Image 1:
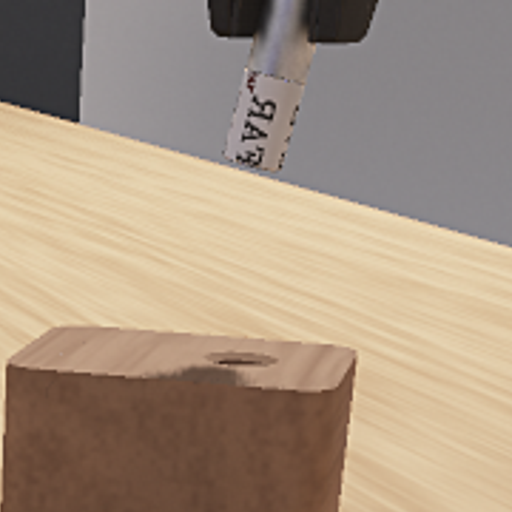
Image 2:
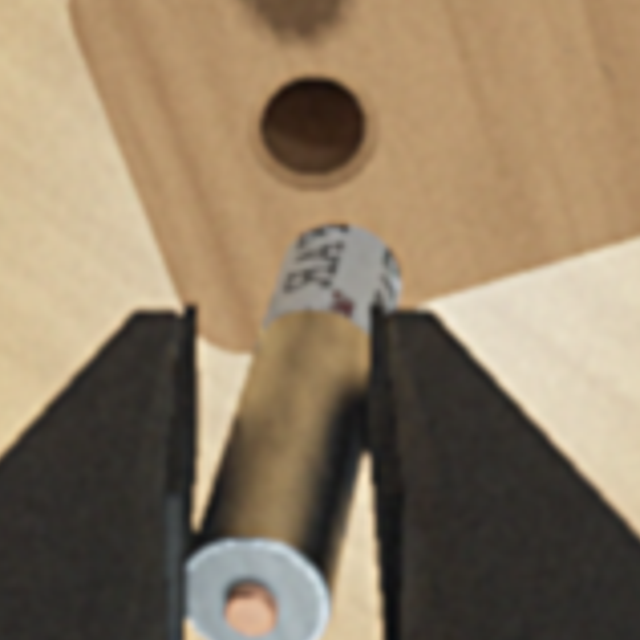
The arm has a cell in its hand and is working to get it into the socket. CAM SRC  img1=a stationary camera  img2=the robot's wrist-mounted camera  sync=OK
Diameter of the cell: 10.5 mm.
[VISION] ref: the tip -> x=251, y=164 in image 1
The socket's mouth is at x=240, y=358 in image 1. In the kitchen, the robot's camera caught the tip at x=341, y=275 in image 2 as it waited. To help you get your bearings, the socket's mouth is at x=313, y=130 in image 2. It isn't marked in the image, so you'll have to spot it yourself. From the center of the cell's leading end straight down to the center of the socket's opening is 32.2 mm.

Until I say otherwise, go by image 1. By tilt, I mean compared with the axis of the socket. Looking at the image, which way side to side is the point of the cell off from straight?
Left
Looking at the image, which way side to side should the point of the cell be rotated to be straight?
Right
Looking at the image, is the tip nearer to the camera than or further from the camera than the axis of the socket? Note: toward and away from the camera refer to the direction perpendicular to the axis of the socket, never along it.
further
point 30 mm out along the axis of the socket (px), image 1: x=257, y=179
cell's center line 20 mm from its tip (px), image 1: x=285, y=40
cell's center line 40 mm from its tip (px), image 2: x=263, y=566
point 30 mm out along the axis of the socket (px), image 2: x=318, y=253
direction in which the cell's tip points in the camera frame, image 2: [0.16, -0.46, 0.87]
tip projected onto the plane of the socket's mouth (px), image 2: x=333, y=140
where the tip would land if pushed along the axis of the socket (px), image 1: x=233, y=356
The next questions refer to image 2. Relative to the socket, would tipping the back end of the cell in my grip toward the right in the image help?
Yes
